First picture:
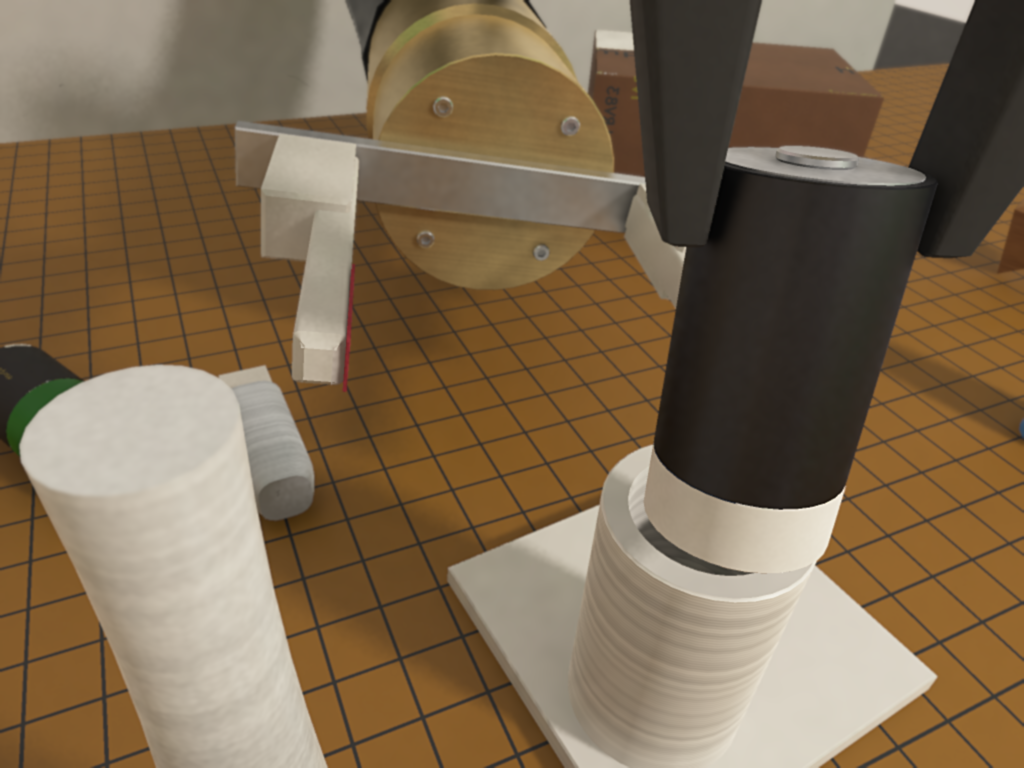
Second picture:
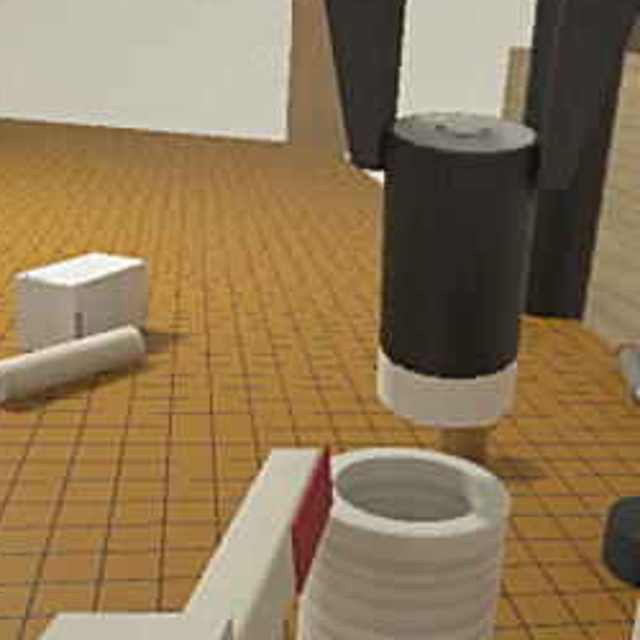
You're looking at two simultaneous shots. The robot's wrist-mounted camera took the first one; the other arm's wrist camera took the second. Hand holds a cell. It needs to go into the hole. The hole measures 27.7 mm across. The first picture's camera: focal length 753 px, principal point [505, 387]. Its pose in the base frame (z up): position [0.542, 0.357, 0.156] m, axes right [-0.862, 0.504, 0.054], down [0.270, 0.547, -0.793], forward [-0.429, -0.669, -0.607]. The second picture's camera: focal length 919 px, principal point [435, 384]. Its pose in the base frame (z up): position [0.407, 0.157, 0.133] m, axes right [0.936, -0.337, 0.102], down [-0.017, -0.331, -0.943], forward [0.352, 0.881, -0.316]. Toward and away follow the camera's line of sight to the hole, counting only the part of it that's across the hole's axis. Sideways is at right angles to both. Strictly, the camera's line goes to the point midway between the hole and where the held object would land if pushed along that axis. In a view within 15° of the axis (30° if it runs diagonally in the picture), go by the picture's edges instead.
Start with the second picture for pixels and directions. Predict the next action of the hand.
Swing the cell's top 2° right and 11° away from the camera, pivoting on its tip. Move the cell 4.8 mm left and 13.8 mm toward the camera. Then guide it straight in.
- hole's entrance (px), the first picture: [708, 511]
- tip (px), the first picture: [733, 516]
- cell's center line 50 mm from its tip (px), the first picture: [815, 163]
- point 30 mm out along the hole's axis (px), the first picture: [753, 370]
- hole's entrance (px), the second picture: [409, 487]
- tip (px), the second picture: [445, 392]
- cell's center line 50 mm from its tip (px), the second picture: [464, 130]
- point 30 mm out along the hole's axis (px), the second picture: [425, 328]
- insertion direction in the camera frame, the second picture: [-0.10, 0.94, 0.32]
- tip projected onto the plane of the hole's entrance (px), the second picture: [438, 459]
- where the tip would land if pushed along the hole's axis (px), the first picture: [711, 578]
